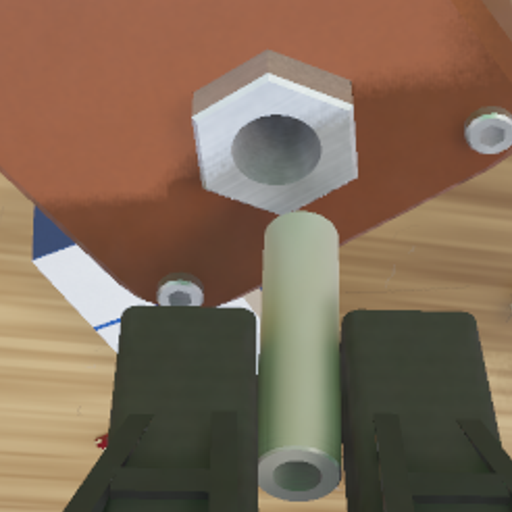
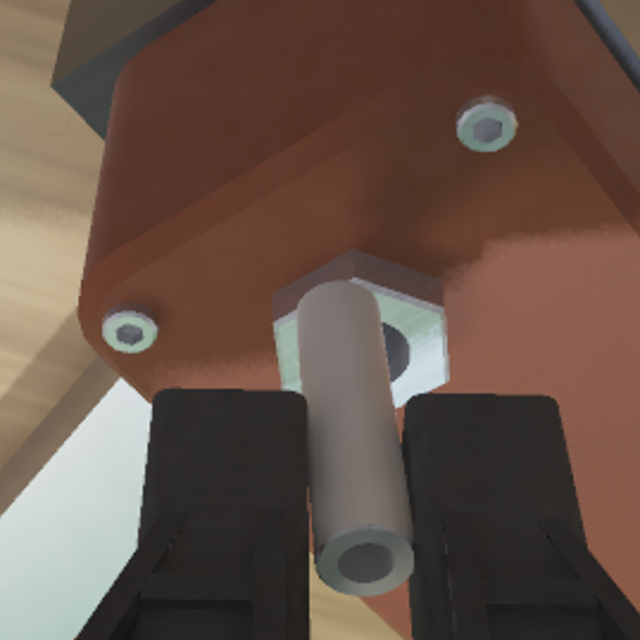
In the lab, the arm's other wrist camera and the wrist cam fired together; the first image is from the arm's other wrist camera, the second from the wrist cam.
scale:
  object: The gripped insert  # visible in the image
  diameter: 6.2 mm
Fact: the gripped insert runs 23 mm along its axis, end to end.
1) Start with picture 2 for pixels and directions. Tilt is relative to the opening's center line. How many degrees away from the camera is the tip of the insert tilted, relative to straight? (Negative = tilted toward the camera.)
1.8°
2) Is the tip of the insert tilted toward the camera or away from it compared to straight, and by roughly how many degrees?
Away from the camera, 1.8°
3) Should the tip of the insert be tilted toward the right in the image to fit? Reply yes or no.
yes
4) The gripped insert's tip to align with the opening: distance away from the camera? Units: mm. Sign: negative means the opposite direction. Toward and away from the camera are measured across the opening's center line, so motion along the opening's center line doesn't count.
7
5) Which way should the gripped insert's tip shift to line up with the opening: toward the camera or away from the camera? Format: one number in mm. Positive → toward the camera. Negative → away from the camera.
-7
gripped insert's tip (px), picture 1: (301, 238)
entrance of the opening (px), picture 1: (276, 150)
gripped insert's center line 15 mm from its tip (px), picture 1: (298, 383)
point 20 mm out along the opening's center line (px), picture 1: (279, 332)
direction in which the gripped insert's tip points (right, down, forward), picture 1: [0.04, -0.57, 0.82]
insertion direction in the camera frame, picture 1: [0.00, -0.54, 0.84]
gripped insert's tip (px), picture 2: (337, 314)
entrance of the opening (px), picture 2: (362, 355)
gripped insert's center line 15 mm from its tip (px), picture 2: (355, 465)
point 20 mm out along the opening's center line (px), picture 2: (378, 568)
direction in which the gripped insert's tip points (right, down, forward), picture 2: [-0.06, -0.49, 0.87]
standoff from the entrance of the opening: 3 mm
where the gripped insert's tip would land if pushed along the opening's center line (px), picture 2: (336, 287)
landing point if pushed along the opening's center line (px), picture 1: (300, 214)
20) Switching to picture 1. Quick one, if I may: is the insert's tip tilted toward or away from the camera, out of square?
Toward
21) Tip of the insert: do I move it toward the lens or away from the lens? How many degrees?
Away from the lens, 1.9°
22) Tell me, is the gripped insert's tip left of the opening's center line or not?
no
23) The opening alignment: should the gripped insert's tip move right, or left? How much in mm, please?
left, 2 mm
